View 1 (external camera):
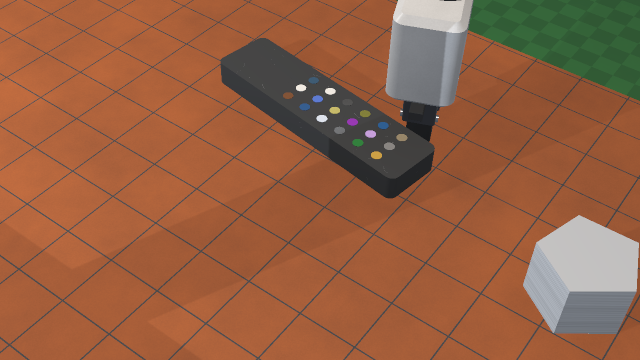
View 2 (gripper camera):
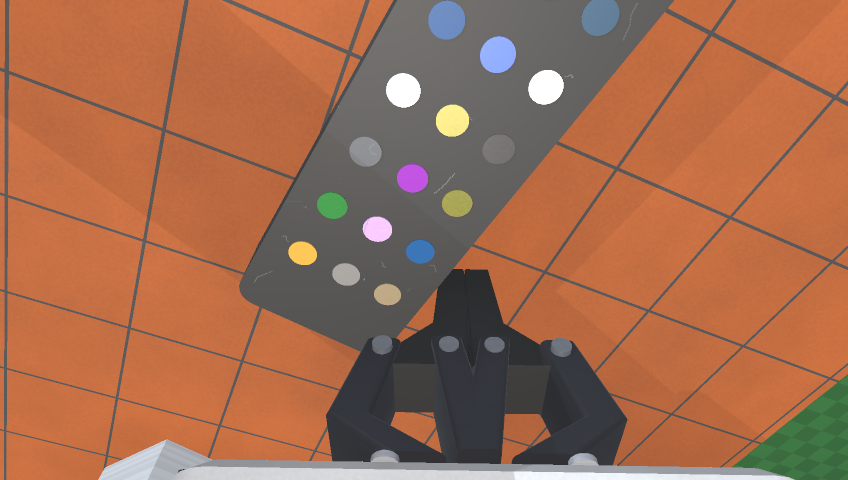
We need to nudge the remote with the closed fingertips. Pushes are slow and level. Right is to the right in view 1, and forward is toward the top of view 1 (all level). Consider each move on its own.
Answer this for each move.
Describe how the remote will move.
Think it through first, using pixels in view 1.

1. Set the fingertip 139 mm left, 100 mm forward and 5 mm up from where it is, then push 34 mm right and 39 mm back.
Center of mass: (321, 112)
Path: (220, 35) to (265, 68)
Looking along the push, its line passes 1 mm right of the center of mass.
That leaves almost no lever to turn it.
Answer: It slides along with almost no turn.

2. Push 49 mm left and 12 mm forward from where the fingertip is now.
Center of mass: (321, 112)
Path: (418, 133) to (343, 120)
Looking along the push, its line passes 1 mm left of the center of mass.
The fingertip meets that side 58° from head-on, so it slides along it, and the force ends up left of the center of mass.
That turns it clockwise.
Answer: It slides, and turns clockwise by about 15° (seen from above).

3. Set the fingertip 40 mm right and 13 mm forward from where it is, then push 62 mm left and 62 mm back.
Center of mass: (321, 112)
Path: (475, 122) to (389, 185)
Looking along the push, its line passes 76 mm left of the center of mass.
Pushing on the left turns it clockwise.
Answer: It slides, and turns clockwise by about 25° (seen from above).
